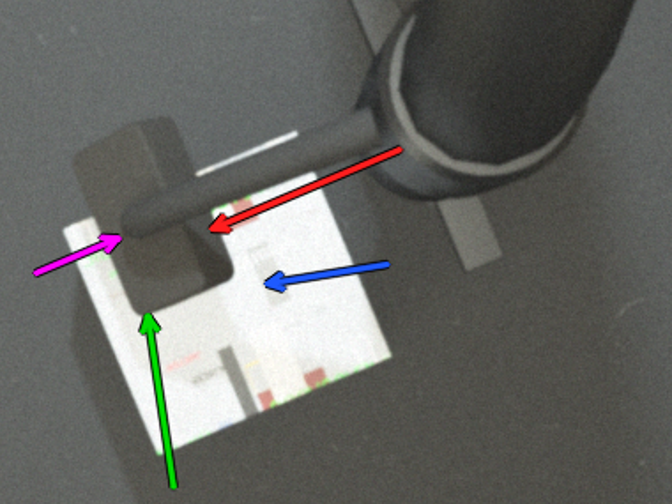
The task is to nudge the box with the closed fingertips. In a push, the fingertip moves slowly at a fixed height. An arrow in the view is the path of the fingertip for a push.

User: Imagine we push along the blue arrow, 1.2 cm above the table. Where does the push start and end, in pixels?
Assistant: From (387, 264) to (267, 283)

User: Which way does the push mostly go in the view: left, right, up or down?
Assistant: left

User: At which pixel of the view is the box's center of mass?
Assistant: (227, 292)

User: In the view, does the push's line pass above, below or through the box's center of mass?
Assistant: Through it

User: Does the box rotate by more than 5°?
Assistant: No.
